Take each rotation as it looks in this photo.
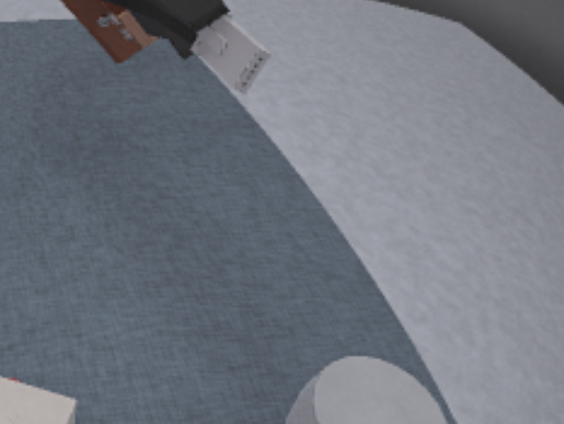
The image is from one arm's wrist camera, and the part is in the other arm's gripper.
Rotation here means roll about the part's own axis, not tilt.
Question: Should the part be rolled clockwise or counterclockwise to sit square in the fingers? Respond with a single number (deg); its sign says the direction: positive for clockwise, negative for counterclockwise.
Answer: 30

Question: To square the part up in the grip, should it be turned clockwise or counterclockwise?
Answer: clockwise
